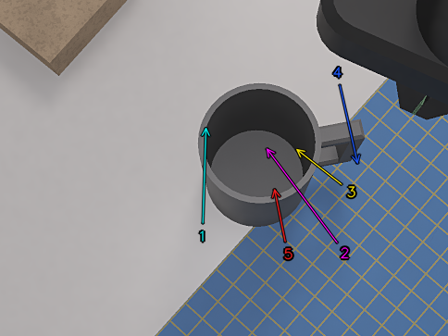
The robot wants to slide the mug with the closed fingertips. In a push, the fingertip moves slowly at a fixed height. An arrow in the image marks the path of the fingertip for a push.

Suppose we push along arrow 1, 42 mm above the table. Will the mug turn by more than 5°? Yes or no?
Yes

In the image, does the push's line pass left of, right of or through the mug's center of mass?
Left of it

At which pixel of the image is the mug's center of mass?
(267, 161)
